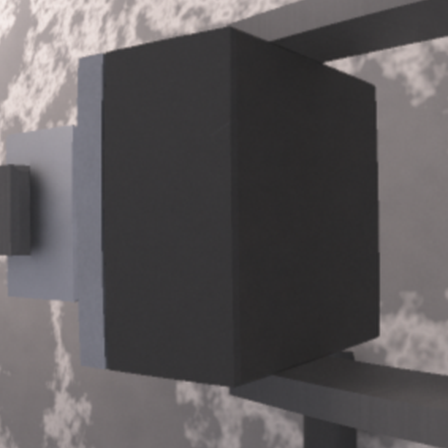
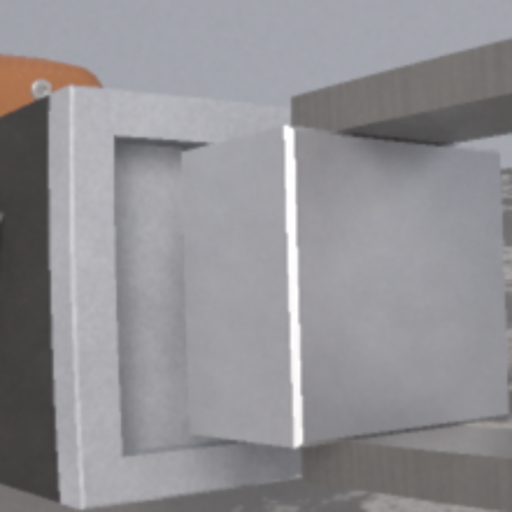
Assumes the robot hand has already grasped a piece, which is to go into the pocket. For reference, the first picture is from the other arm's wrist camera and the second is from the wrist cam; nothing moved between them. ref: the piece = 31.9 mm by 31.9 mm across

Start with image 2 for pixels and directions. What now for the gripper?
It's lined up and straight, so slide it straight in.
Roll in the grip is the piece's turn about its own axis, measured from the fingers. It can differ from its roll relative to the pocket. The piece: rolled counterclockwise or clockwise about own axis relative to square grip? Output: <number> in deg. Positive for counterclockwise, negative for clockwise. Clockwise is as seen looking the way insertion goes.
0
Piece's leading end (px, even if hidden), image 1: [133, 213]
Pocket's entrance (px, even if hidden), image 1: [172, 212]
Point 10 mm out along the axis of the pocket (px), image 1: [132, 213]
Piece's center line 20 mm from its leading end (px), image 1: [64, 216]
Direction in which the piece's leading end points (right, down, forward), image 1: [0.87, -0.02, -0.50]
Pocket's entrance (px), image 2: [247, 293]
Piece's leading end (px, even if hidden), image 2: [293, 290]
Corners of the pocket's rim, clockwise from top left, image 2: [113, 135], [355, 155], [364, 428], [122, 457]
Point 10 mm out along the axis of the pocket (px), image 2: [295, 290]
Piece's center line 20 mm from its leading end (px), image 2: [406, 284]
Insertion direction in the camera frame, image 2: [-0.67, 0.02, 0.74]
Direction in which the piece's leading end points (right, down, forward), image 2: [-0.67, 0.02, 0.74]
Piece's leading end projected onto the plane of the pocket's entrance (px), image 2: [247, 293]
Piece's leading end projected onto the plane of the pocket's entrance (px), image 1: [172, 212]
